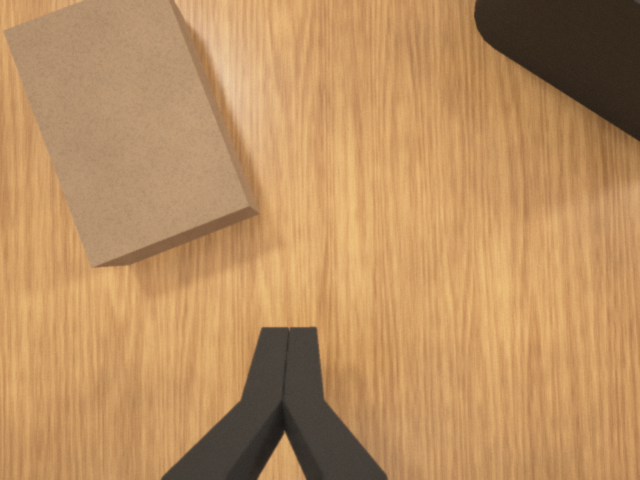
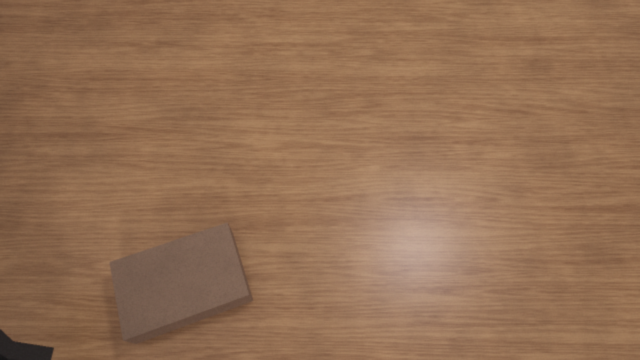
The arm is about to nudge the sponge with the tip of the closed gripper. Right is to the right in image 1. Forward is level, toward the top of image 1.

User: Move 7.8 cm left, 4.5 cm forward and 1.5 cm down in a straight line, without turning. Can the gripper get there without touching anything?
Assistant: No
